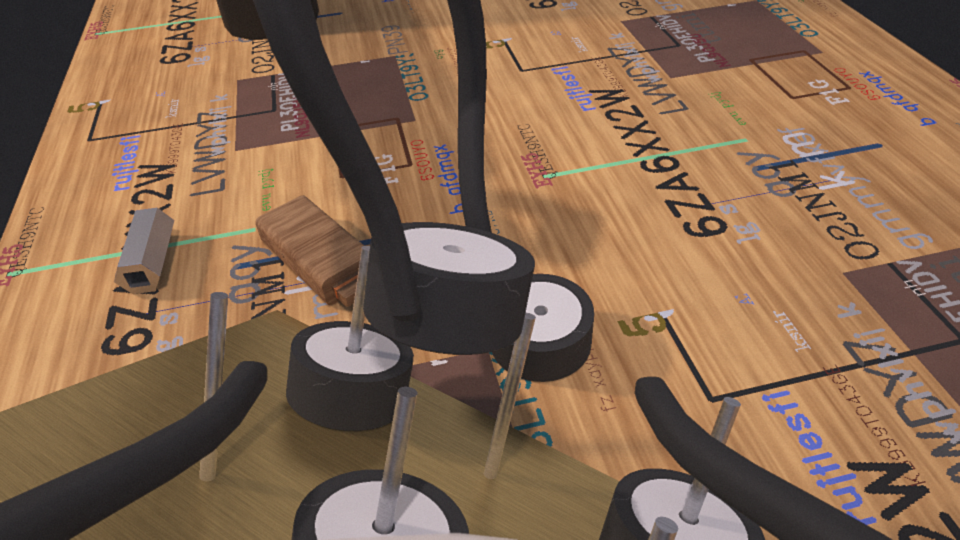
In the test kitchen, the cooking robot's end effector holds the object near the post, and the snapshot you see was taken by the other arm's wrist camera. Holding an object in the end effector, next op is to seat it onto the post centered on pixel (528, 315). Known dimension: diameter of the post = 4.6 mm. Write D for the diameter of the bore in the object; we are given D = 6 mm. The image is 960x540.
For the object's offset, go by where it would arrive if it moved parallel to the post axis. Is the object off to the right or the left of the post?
It's off to the left.
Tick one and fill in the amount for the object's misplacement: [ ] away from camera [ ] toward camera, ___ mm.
Toward camera, 22.0 mm
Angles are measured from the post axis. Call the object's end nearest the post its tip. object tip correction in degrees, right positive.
-2
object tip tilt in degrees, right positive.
2
